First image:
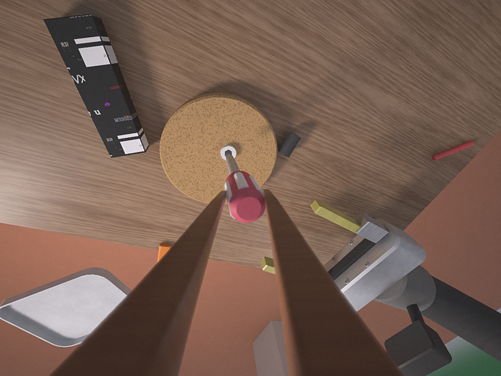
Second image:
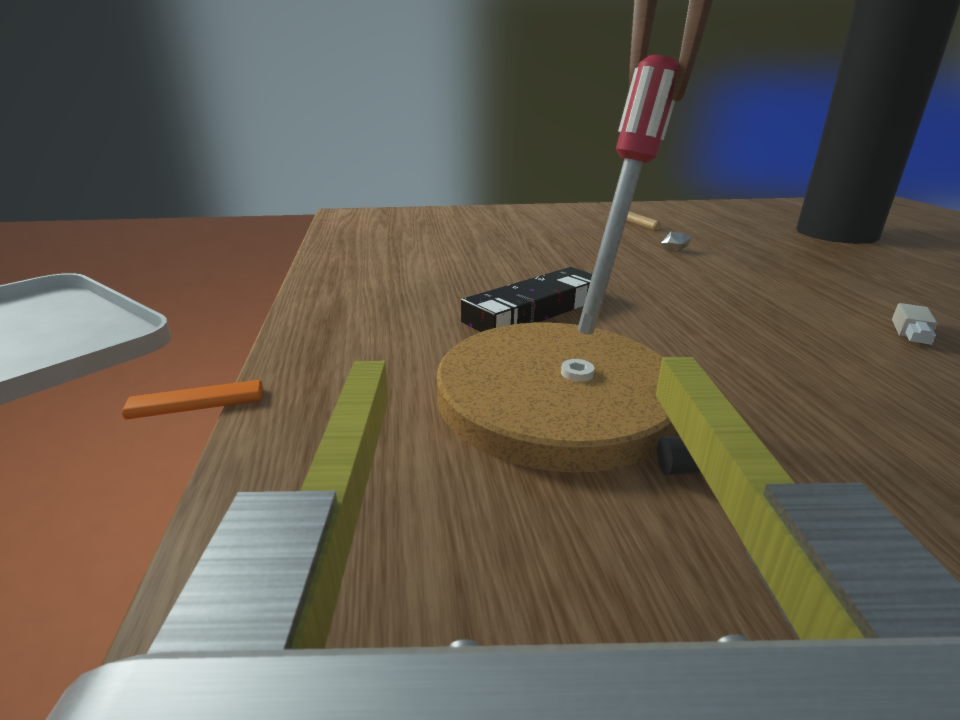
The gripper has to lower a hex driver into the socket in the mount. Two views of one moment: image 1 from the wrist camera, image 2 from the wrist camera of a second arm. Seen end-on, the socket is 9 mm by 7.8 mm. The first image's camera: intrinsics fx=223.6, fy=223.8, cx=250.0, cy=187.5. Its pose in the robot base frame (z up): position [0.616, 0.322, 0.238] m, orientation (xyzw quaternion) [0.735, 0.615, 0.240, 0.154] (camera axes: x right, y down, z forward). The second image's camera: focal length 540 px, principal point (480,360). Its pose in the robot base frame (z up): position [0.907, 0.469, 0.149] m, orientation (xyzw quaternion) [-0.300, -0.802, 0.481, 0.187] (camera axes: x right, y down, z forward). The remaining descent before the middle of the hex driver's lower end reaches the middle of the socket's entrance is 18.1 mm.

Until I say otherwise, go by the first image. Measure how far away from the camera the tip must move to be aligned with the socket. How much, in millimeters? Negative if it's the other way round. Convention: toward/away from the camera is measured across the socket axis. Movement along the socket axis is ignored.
3
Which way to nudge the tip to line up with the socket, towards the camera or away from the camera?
Away
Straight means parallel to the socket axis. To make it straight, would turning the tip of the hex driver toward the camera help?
Yes
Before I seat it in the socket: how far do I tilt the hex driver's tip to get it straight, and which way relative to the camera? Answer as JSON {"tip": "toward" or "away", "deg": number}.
{"tip": "toward", "deg": 13}
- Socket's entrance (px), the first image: (228,153)
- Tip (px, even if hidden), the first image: (229,158)
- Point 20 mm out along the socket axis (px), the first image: (230,161)
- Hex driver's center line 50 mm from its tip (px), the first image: (234,170)
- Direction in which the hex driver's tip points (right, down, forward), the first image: [-0.16, -0.32, 0.93]
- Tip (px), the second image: (585,332)
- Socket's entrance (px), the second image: (578,366)
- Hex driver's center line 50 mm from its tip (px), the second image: (613,231)
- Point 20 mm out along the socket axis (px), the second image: (581,330)
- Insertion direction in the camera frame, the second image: [-0.01, 0.88, 0.47]
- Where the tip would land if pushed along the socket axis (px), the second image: (581,364)
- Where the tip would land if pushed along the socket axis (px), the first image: (227,151)
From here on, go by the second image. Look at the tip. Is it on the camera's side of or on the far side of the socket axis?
Far side
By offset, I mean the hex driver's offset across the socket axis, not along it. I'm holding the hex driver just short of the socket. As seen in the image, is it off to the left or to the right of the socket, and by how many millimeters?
To the right, 2 mm
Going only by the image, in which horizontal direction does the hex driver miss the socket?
Rightward
